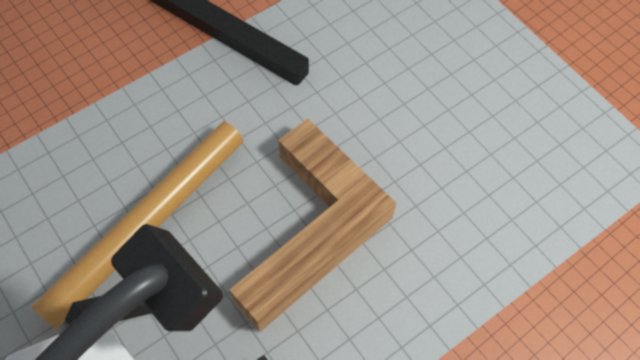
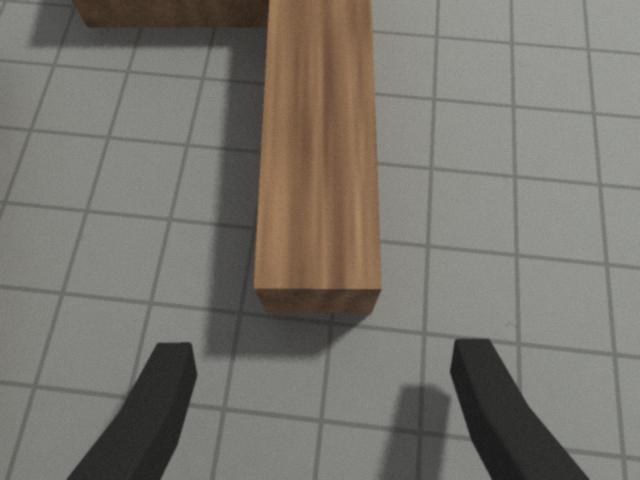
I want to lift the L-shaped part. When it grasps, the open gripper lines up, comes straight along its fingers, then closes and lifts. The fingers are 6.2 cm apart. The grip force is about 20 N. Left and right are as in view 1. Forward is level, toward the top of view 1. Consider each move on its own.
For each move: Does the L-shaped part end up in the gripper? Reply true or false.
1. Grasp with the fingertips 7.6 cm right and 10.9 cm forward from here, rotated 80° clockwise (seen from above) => true
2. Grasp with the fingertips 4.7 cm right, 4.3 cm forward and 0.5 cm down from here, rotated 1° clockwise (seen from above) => true
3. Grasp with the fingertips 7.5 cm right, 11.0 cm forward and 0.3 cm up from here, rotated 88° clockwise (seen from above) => true
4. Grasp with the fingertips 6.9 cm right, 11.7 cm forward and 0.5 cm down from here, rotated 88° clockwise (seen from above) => true
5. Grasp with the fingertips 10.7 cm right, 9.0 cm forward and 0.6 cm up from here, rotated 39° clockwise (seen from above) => false
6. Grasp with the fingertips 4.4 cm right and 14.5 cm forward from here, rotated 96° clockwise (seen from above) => true
